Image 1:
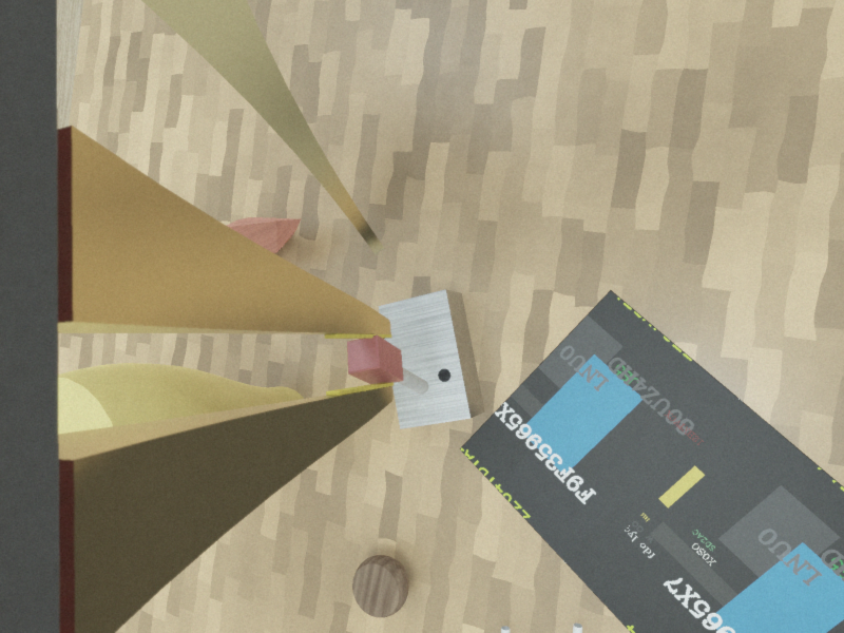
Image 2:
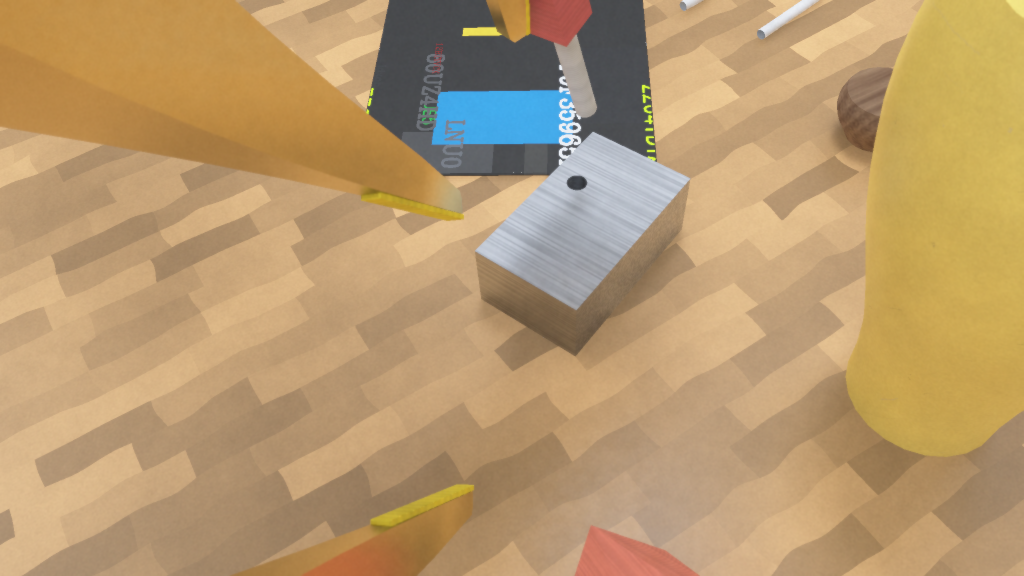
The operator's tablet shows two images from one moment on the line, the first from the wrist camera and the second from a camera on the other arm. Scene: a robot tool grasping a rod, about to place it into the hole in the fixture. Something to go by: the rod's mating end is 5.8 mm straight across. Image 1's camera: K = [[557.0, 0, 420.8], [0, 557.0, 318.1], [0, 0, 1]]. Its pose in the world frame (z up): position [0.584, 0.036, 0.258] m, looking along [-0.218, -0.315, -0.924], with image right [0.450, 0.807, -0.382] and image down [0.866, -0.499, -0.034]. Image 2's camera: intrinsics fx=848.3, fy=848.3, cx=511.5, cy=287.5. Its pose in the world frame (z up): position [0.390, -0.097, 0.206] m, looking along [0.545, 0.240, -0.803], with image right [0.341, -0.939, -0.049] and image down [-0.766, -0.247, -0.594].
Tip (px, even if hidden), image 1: x=422, y=387
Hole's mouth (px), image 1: x=444, y=375
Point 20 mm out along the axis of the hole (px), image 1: x=427, y=378
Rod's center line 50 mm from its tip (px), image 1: x=367, y=357
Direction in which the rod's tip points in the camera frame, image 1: [0.36, 0.31, 0.88]
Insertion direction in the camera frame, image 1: [0.38, 0.03, 0.92]
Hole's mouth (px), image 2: x=576, y=182
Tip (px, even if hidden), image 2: x=586, y=110
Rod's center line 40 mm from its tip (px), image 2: x=554, y=4
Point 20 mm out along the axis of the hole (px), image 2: x=577, y=132
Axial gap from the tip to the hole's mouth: 26.0 mm
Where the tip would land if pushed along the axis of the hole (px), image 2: x=584, y=177
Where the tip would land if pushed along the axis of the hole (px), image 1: x=444, y=382
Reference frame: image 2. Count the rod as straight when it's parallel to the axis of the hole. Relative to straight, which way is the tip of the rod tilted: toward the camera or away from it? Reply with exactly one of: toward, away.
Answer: away
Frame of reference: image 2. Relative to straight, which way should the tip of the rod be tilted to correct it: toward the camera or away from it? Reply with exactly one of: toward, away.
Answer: toward
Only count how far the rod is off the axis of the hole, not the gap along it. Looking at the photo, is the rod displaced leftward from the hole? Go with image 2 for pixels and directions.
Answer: No
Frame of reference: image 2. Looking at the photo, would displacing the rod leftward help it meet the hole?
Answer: Yes
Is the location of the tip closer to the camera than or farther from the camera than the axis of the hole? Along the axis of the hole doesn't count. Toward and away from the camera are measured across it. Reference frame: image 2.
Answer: Farther
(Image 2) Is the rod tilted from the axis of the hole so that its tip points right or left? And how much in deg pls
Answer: Right, 12 degrees
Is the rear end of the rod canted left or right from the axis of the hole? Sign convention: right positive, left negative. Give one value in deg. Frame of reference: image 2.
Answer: -12
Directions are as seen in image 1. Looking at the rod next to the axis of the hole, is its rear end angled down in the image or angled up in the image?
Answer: Up
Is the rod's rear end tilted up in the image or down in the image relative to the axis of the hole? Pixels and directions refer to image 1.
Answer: Up
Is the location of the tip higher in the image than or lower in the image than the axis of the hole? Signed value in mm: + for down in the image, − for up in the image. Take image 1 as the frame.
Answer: 3.2
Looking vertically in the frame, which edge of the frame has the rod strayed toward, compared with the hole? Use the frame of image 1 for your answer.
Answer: The bottom edge
